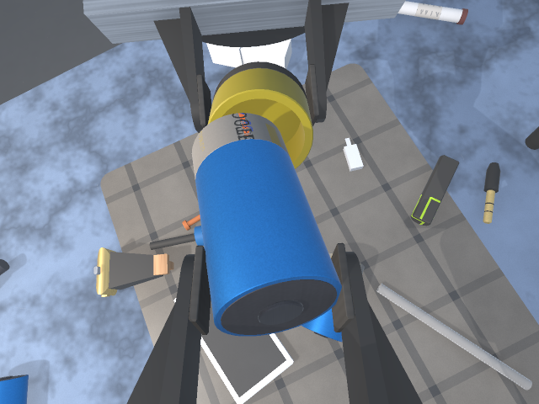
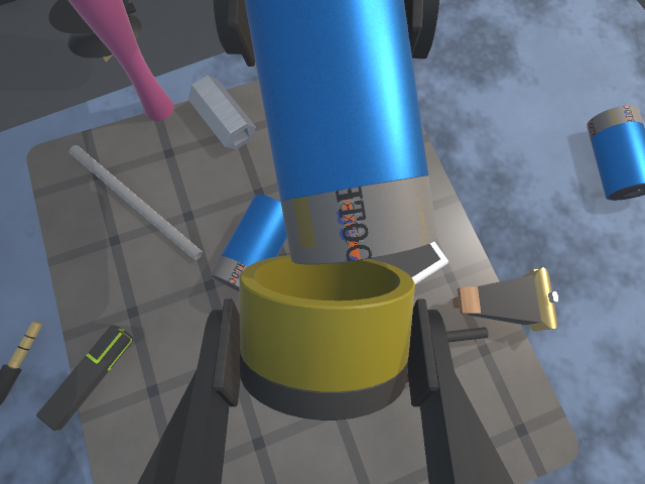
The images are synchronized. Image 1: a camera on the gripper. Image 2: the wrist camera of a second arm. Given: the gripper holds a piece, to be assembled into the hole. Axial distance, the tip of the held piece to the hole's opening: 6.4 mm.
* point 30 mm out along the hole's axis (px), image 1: (260, 194)
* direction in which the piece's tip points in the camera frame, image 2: [0.17, 0.98, 0.10]
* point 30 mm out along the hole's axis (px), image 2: (332, 141)
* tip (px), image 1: (238, 151)
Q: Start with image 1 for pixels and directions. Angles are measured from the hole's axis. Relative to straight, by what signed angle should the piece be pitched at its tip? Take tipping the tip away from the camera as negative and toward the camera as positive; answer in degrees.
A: -5°
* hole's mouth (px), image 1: (260, 140)
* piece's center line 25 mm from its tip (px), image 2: (345, 138)
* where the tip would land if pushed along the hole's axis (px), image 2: (361, 276)
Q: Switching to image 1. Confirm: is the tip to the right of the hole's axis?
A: no
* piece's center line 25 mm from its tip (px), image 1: (251, 202)
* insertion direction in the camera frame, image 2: [-0.04, 0.97, 0.22]
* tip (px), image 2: (363, 249)
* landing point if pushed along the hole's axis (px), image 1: (239, 141)
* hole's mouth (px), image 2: (327, 274)
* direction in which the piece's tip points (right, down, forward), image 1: [-0.22, -0.75, 0.63]
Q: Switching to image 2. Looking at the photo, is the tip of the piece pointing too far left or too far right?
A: It's pointing too far right.
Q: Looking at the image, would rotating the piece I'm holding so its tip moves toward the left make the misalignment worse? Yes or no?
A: No
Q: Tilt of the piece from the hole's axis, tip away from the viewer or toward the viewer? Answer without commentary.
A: toward
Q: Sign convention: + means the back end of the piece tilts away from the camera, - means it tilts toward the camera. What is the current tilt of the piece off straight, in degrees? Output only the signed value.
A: +6
